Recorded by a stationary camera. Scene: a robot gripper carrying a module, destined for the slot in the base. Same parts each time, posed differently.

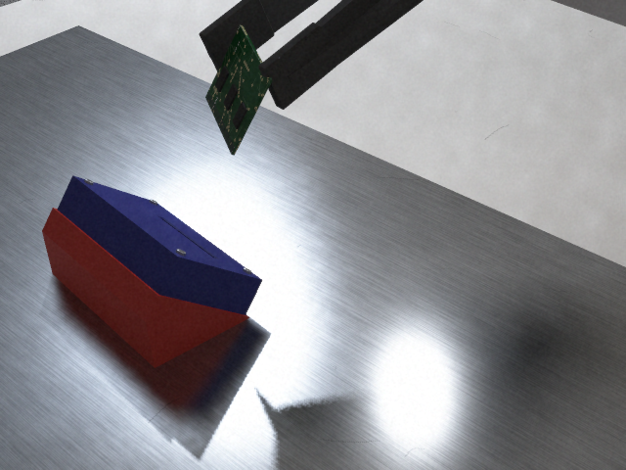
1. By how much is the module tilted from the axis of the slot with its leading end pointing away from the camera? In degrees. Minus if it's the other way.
22

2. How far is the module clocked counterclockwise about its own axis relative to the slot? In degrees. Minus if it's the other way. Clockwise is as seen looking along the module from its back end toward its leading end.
-12

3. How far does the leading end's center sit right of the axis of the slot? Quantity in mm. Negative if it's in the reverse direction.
-8.5
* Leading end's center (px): (219, 125)
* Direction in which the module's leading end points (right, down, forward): [-0.44, 0.76, 0.48]

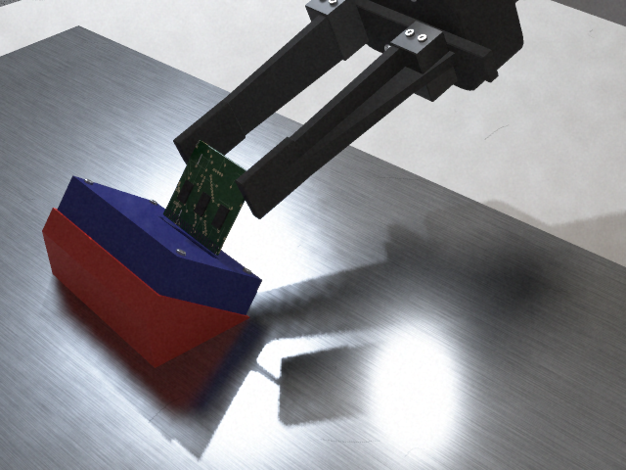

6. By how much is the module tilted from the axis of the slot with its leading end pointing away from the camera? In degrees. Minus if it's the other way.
0

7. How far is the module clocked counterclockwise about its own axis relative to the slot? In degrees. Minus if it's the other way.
0

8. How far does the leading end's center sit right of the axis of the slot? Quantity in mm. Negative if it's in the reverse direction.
0.2
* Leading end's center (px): (189, 234)
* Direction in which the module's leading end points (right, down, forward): [-0.45, 0.89, 0.13]

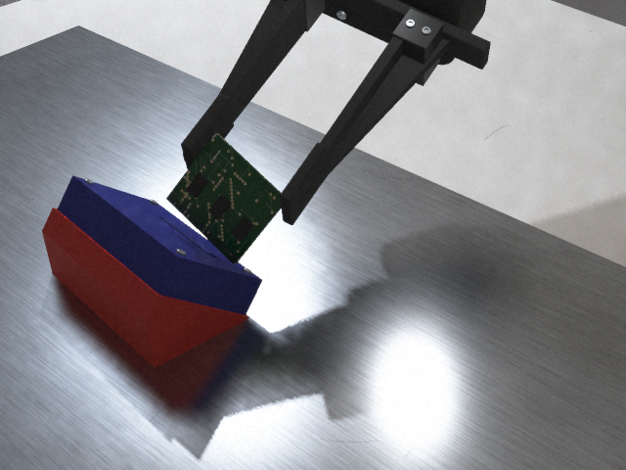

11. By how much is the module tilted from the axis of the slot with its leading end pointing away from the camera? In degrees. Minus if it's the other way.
12

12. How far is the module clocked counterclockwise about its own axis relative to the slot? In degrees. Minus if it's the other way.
27

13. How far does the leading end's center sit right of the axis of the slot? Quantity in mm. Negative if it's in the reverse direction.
3.9
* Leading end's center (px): (200, 231)
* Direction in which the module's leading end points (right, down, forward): [-0.61, 0.74, 0.30]
